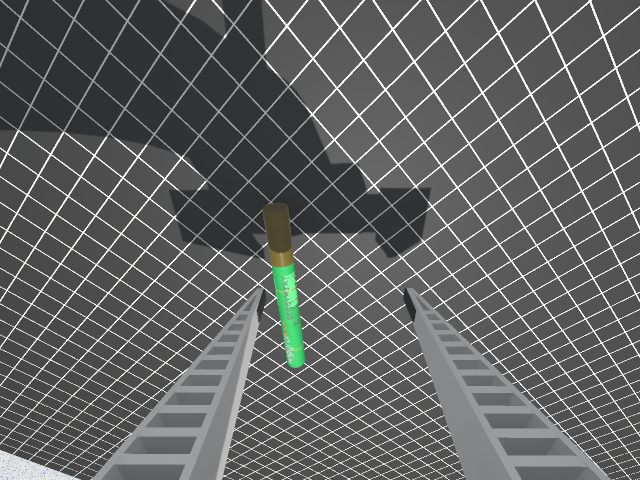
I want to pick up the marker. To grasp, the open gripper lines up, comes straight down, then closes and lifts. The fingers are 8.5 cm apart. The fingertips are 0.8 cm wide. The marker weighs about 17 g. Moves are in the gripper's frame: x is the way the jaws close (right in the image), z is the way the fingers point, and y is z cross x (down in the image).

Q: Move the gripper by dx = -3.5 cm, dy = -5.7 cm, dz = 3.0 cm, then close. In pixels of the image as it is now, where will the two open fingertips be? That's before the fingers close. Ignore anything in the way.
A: (209, 190) and (346, 189)

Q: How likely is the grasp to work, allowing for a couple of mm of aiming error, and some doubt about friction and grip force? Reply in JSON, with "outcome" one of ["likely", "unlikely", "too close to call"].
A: {"outcome": "unlikely"}

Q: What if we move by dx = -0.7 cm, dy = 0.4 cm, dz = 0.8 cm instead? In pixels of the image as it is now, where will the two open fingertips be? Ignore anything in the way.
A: (257, 290) and (388, 289)
